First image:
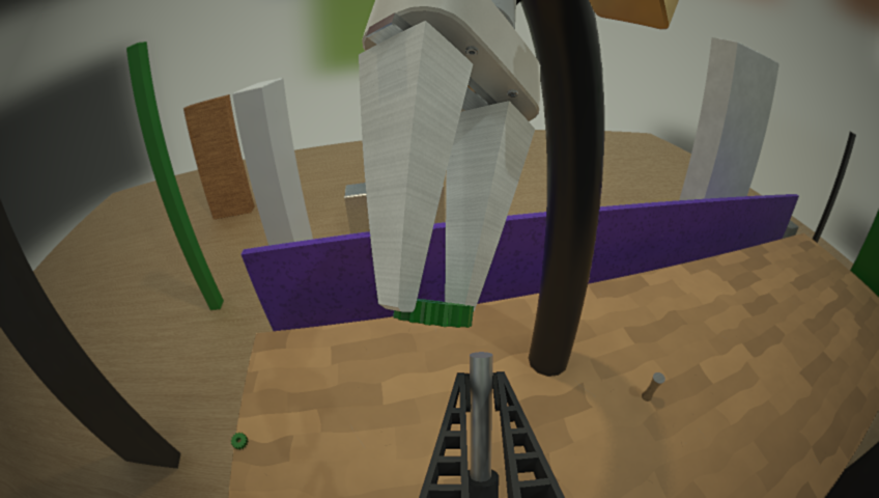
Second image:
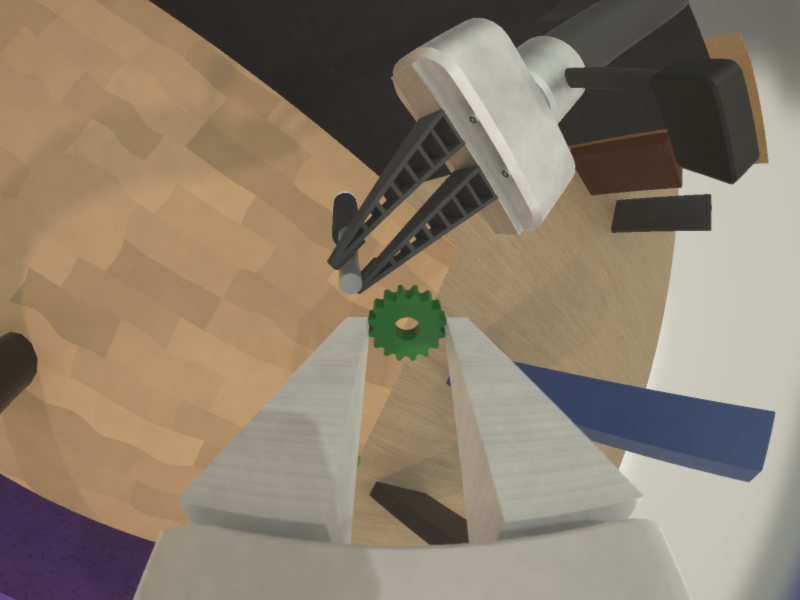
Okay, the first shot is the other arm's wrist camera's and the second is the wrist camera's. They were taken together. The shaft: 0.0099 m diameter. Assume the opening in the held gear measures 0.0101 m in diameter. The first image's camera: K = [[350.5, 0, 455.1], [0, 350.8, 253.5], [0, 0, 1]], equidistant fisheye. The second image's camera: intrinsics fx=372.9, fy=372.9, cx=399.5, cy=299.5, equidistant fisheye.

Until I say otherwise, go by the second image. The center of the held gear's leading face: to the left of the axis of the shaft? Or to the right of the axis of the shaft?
Right
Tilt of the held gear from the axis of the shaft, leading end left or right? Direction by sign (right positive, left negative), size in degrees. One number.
8
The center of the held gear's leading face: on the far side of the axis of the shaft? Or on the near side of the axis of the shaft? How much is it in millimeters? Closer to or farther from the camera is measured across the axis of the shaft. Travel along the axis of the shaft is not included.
Far side, 11.6 mm
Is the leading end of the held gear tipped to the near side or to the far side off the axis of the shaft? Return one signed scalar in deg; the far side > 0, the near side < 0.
4
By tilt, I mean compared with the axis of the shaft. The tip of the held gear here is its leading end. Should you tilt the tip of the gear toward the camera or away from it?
toward
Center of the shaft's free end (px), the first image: (480, 354)
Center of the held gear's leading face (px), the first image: (432, 321)
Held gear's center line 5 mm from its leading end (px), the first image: (433, 309)
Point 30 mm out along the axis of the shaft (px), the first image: (480, 284)
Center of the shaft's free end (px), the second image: (350, 284)
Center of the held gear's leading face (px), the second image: (406, 318)
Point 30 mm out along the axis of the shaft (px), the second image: (353, 322)
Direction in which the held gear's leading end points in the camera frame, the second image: [0.00, -0.45, 0.89]
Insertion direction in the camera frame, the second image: [-0.15, -0.49, 0.86]
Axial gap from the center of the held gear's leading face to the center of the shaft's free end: 16.9 mm
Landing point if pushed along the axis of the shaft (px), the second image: (400, 298)
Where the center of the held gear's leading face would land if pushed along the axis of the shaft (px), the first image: (433, 364)
